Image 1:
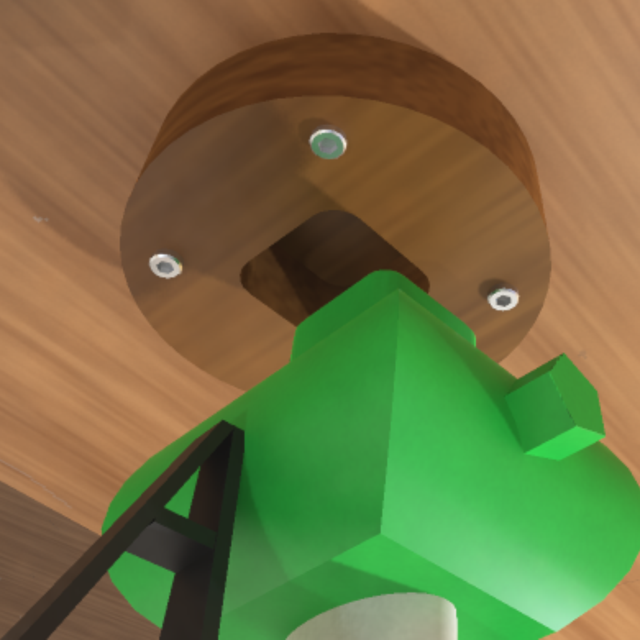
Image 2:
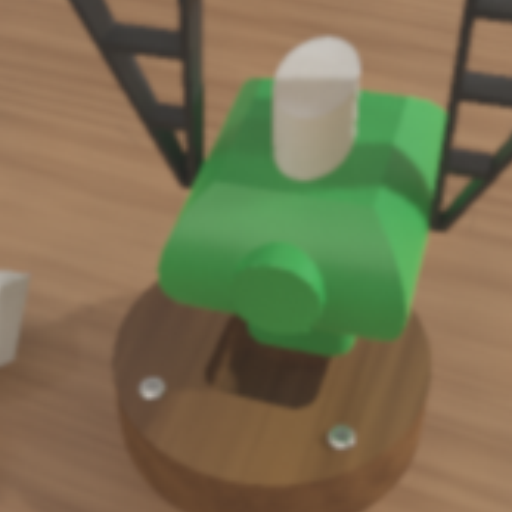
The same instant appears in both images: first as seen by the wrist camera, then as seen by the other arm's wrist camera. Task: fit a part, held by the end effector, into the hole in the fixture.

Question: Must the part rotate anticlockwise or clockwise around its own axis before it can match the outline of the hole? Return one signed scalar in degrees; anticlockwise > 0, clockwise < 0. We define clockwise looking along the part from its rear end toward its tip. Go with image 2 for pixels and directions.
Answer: -2.5
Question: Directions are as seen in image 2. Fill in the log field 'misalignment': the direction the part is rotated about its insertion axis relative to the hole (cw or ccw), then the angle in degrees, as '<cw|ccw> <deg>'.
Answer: ccw 2.5
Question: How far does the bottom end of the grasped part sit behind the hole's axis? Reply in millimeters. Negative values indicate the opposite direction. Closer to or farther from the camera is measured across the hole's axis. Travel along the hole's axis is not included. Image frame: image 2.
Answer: +4.2
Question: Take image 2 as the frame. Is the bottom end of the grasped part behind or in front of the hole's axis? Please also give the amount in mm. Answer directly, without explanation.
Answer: behind, 4.2 mm
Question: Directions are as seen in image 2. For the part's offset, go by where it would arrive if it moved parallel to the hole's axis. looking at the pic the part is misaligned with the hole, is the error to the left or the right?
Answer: to the right
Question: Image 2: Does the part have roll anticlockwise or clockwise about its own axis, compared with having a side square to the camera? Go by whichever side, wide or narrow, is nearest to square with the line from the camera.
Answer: clockwise
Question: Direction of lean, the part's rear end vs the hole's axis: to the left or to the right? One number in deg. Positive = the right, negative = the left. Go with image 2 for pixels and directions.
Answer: -0.7
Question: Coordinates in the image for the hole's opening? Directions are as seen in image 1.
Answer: (335, 282)
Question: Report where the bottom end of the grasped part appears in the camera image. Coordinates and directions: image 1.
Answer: (385, 332)
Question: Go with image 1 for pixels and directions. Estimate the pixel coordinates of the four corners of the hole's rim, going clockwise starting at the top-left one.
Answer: (226, 277), (336, 198), (442, 288), (334, 354)
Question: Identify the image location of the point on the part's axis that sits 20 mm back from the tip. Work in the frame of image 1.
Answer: (379, 433)
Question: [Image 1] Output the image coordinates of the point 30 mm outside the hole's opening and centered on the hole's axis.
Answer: (317, 427)
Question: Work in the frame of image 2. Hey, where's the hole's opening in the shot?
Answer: (271, 357)
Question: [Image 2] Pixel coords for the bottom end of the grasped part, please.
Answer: (308, 314)
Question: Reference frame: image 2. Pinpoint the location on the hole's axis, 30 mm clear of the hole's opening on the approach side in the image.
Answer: (272, 262)
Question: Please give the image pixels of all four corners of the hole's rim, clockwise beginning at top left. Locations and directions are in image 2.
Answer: (234, 305), (342, 329), (311, 414), (197, 385)
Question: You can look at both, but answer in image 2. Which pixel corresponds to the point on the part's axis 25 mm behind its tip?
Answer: (311, 230)
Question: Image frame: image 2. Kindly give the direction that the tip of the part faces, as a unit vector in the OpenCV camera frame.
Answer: [0.05, 0.67, 0.74]
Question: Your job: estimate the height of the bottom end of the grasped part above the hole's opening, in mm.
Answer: 10.4 mm
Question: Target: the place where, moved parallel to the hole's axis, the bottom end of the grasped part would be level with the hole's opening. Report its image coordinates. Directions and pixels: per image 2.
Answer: (307, 345)
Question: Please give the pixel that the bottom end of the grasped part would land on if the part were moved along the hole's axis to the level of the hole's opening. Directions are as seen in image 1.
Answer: (388, 287)
